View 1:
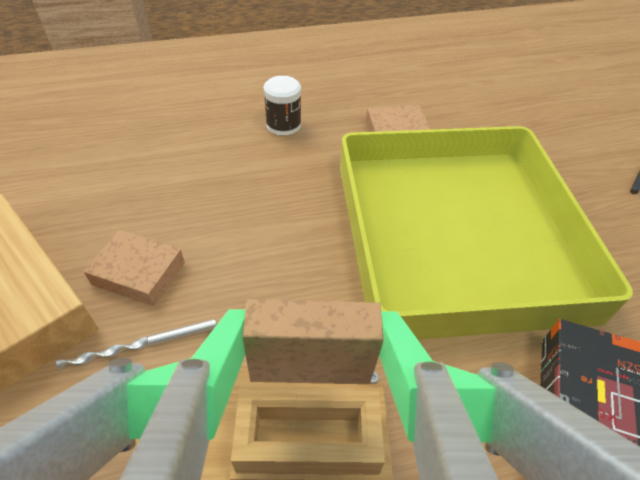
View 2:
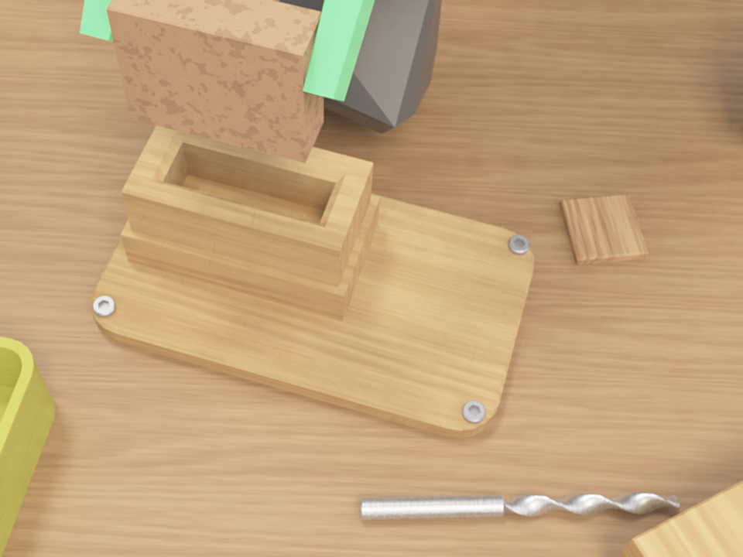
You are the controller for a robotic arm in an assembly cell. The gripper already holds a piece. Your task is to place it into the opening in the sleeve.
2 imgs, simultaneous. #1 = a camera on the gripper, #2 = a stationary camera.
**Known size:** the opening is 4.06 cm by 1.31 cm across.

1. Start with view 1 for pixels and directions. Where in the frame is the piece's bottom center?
[310, 366]

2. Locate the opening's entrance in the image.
[308, 422]

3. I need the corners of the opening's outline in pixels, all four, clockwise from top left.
[256, 404], [361, 406], [363, 440], [253, 439]

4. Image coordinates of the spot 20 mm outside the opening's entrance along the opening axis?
[309, 401]

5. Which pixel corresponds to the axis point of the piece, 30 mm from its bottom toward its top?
[313, 322]

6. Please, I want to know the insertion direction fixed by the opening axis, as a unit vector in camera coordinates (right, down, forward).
[-0.03, 0.65, 0.76]

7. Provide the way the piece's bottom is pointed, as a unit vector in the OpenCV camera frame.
[-0.04, 0.63, 0.77]

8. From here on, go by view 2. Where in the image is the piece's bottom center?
[227, 121]

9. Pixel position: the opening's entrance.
[249, 177]

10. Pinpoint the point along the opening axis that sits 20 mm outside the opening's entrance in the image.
[244, 124]

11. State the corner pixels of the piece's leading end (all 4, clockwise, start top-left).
[153, 80], [323, 122], [305, 164], [131, 120]

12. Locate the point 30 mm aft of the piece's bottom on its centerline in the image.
[215, 17]

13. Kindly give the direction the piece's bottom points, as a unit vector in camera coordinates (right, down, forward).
[-0.03, 0.55, 0.83]

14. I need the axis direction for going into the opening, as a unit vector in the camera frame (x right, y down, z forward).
[-0.04, 0.53, 0.85]

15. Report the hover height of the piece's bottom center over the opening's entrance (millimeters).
30 mm

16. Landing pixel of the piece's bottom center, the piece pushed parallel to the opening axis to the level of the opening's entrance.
[236, 203]

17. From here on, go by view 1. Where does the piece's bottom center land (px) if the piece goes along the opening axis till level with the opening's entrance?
[309, 400]

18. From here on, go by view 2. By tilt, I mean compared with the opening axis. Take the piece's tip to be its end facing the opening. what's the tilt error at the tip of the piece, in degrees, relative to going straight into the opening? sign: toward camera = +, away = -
+2°

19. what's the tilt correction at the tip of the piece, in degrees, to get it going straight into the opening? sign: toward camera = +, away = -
-2°

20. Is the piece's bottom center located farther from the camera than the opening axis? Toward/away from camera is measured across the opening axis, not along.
no

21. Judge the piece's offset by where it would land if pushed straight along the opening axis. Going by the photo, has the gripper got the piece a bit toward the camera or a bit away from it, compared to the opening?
A bit toward the camera, 7 mm.

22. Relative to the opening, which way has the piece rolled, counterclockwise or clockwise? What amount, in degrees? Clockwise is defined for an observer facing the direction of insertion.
0°
